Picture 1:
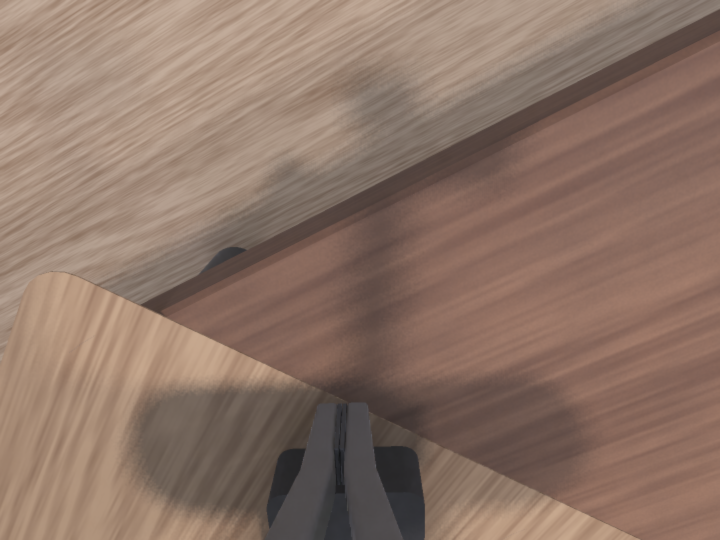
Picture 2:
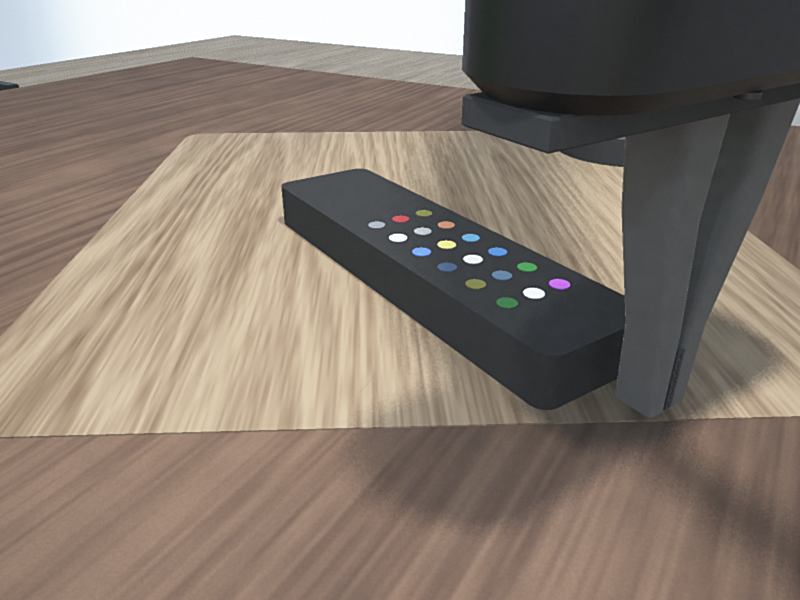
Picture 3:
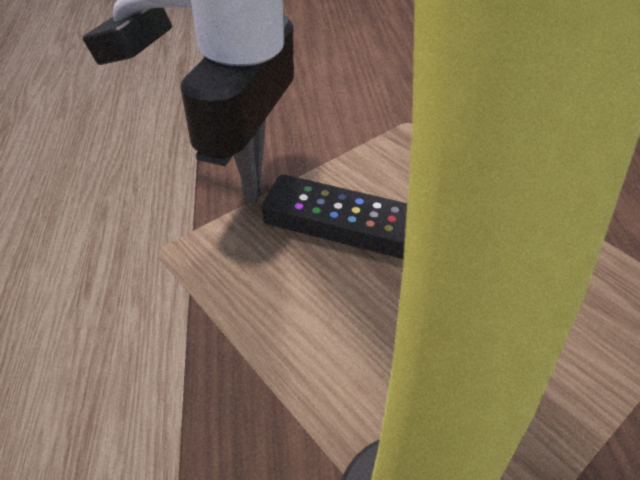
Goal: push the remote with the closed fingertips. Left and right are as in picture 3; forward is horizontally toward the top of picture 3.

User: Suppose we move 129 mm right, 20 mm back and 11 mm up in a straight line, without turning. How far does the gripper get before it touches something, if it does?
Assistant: About 12 mm
